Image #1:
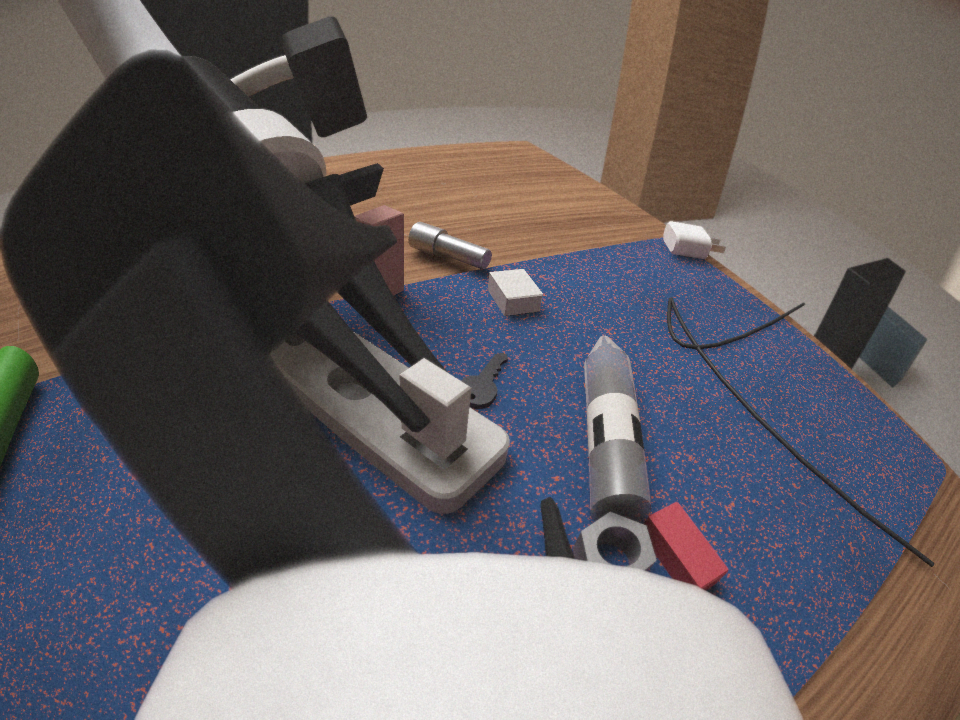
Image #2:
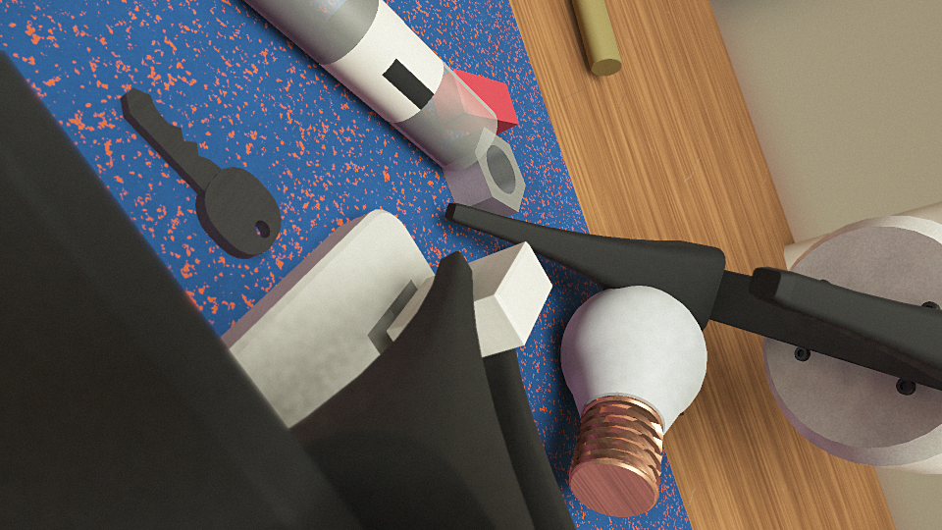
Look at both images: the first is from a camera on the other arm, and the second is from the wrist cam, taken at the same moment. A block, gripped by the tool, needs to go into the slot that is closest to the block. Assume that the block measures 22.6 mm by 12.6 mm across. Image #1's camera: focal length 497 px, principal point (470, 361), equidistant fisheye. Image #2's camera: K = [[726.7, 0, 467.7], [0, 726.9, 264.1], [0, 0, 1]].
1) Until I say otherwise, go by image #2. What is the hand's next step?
It's lined up and straight, so push it straight in.
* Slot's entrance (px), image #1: (433, 442)
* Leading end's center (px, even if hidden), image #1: (433, 436)
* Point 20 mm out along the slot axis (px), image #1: (434, 408)
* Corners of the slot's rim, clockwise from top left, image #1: (399, 436), (423, 417), (468, 448), (444, 470)
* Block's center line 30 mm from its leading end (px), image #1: (435, 379)
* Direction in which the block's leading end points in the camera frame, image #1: [-0.07, 0.76, 0.65]
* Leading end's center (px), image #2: (419, 326)
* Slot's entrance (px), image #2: (406, 329)
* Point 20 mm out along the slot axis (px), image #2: (474, 307)
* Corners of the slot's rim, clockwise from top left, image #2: (411, 279), (440, 325), (400, 385), (367, 335)
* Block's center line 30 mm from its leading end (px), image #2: (527, 290)
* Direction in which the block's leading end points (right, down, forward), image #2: [-0.80, 0.30, 0.52]
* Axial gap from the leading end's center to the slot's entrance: 4 mm
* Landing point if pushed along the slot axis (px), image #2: (405, 330)
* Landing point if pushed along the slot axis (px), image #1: (433, 442)
